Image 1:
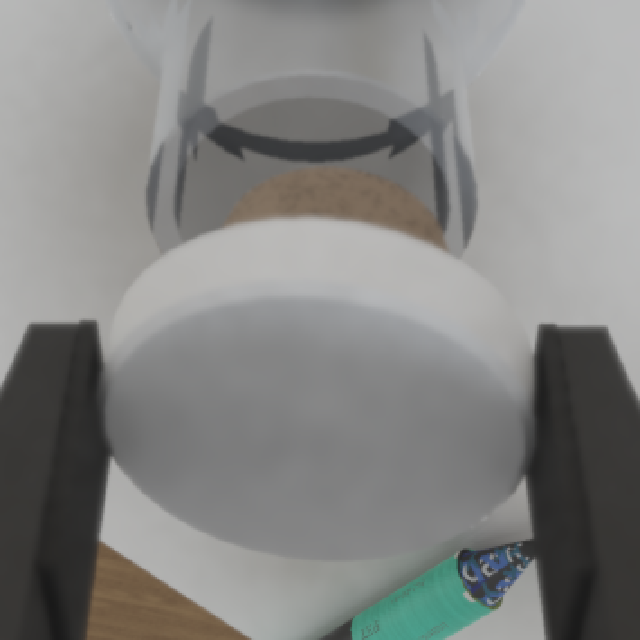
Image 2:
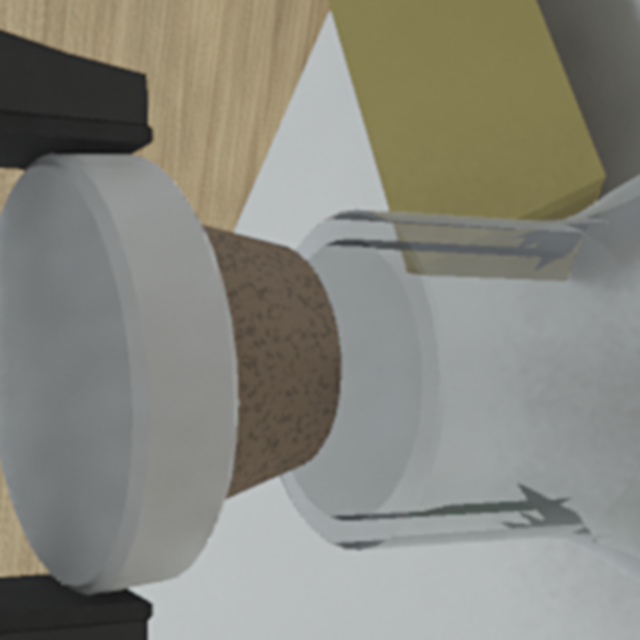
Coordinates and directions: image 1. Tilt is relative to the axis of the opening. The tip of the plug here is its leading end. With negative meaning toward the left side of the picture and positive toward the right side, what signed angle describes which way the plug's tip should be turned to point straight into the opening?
-4.6°

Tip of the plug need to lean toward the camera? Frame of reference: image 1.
No

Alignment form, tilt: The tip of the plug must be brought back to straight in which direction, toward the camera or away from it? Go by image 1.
The tip must be brought back 4.0° away from the camera.

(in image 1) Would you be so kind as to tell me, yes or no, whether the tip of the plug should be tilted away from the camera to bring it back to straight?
Yes

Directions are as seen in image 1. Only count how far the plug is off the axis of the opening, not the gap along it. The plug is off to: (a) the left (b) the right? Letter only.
b

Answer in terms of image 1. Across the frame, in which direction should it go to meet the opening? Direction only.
left

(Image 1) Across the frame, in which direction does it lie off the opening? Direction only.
right
